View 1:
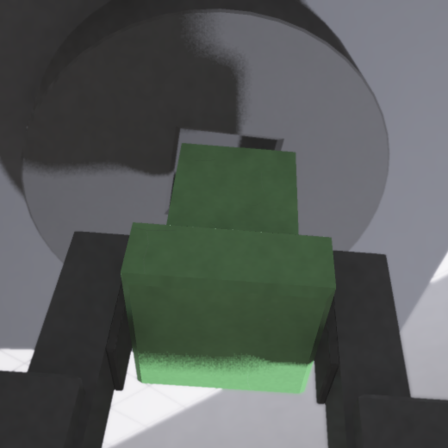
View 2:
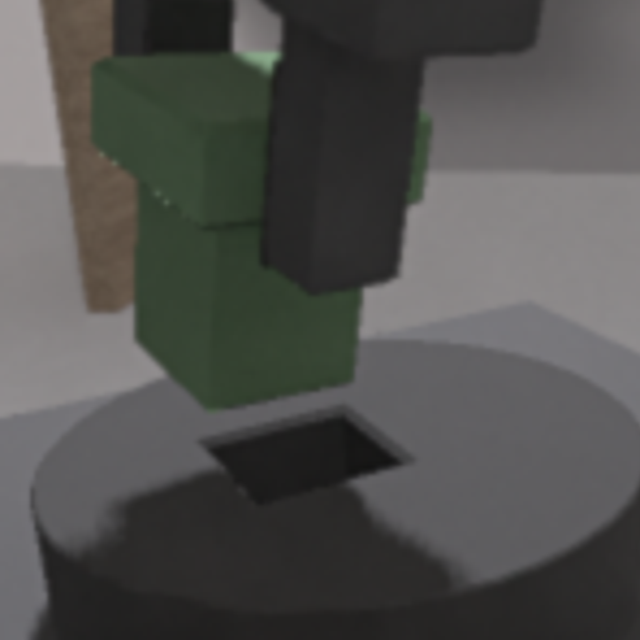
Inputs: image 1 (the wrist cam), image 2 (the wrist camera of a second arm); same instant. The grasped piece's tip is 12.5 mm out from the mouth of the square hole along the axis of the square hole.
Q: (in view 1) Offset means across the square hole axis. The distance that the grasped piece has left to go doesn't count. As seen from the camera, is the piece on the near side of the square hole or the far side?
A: near
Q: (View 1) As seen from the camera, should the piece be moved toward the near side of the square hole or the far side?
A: far
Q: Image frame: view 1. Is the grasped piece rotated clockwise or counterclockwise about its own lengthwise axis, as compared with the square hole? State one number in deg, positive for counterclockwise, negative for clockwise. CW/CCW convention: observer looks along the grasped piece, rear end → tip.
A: +8
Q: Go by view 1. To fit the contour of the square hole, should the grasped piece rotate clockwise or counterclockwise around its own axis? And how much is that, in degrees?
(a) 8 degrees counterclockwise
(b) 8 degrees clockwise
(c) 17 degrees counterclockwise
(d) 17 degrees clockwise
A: b
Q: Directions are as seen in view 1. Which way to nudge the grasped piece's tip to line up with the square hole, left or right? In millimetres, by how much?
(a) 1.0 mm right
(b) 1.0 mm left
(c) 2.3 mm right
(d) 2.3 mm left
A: d
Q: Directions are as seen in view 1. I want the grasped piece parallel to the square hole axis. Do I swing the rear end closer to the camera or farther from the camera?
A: Closer
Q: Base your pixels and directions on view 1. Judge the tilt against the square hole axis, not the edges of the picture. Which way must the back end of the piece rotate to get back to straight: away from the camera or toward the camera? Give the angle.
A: Toward the camera, 3°
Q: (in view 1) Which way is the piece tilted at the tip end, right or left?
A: Right
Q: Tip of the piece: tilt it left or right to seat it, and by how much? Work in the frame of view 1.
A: Left by 10°
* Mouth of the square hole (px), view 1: x=221, y=177
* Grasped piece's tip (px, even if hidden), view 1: x=235, y=187
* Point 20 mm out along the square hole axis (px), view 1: x=232, y=243
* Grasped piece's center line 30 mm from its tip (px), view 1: x=225, y=326
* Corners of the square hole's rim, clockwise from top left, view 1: x=180, y=131, x=278, y=142, x=257, y=217, x=169, y=210
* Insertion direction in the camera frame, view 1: [-0.13, -0.69, 0.71]
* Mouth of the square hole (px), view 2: x=303, y=450
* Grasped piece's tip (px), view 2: x=242, y=366
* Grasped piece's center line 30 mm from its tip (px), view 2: x=258, y=112
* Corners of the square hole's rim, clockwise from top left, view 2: x=204, y=441, x=342, y=407, x=408, y=460, x=259, y=500
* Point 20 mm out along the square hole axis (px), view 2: x=290, y=294
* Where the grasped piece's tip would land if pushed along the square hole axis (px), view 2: x=252, y=463
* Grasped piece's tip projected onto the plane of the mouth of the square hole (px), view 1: x=228, y=149
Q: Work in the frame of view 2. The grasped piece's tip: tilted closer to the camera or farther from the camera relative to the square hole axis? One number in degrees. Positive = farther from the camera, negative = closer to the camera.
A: +6
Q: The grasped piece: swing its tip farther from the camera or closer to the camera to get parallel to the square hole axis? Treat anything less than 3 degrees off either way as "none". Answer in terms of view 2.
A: Closer
